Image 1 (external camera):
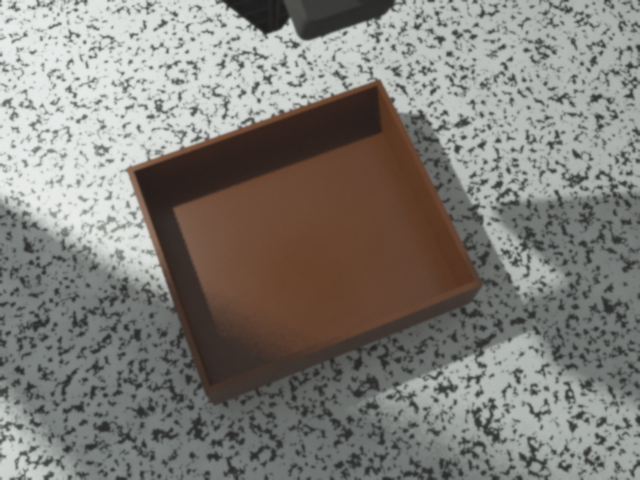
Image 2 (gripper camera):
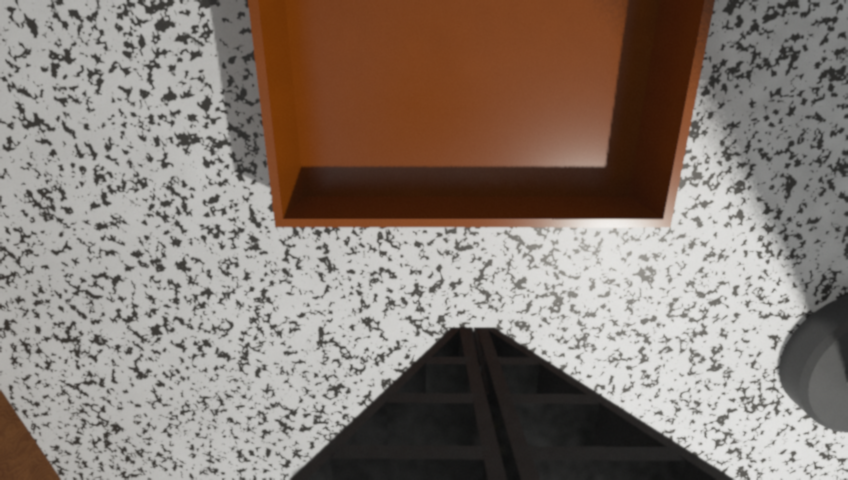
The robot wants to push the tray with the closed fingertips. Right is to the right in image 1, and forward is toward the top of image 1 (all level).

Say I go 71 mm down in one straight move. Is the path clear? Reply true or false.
true
